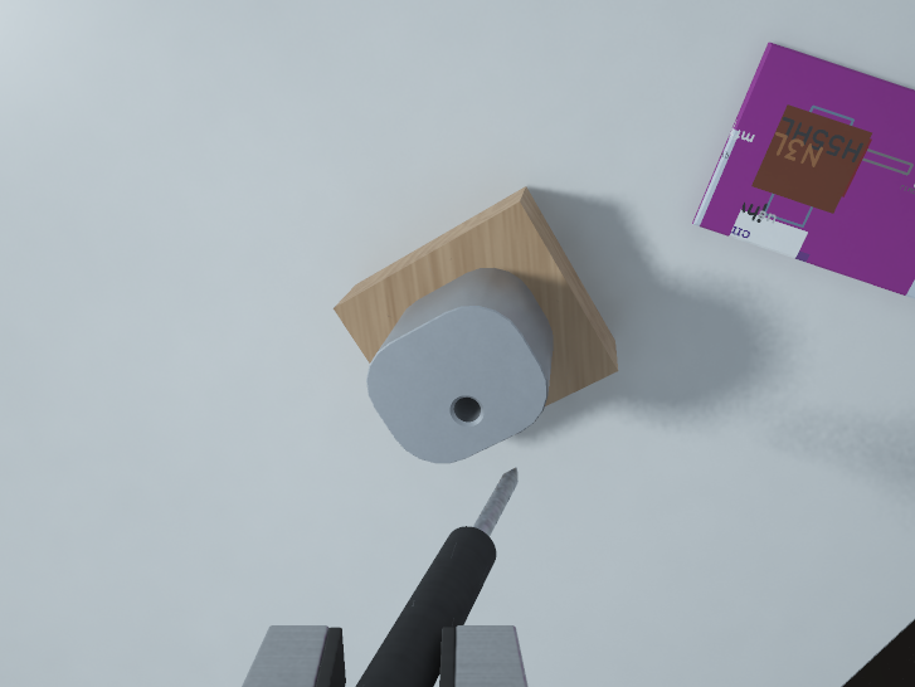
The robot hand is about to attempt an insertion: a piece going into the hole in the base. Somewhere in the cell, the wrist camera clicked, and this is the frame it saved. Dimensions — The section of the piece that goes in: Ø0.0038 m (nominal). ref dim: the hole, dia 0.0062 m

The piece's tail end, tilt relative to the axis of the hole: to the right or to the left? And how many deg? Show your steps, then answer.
Tip at (516, 468)
50 mm back along its center line: (443, 599)
If it were straight, that would be at (491, 616)
The difference has a component of 50.7 px to the left
At about 5.96 px/mm, that's 50.7 / 5.96 = 8.5 mm
Its tail end leans asin(8.5 / 50) = 10° that way, so its tip points to the right
Final answer: 10° left

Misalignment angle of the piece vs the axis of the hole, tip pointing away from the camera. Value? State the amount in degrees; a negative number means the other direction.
1

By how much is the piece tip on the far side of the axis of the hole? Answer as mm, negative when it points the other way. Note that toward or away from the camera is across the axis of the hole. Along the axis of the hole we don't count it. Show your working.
Tip at (516, 468), hole at (466, 411)
Gap along the axis ≈ 2.5 mm
Pushed straight in, it lands at (517, 463)
Its miss has a component of 38.4 px further from the camera
Scale that way ≈ 3.92 px/mm
Offset = 38.4 / 3.92 = 9.8 mm
Final answer: 9.8

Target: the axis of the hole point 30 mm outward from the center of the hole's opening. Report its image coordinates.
(445, 479)

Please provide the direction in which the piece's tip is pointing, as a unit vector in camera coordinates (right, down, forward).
[0.29, -0.28, 0.91]
